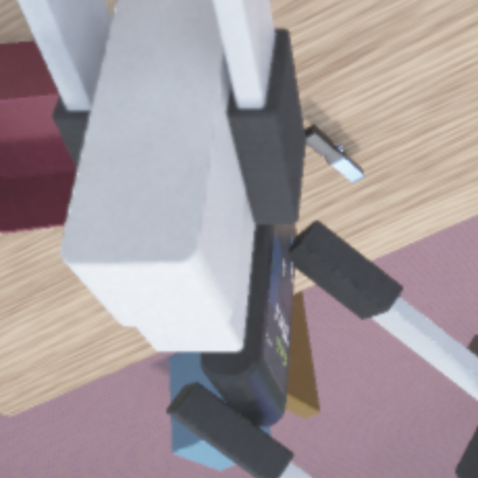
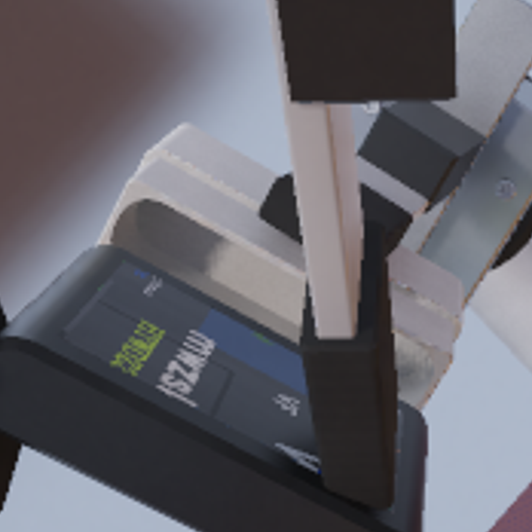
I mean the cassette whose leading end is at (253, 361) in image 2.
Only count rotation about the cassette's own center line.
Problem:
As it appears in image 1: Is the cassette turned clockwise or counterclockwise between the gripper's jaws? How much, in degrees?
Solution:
Counterclockwise, 32°
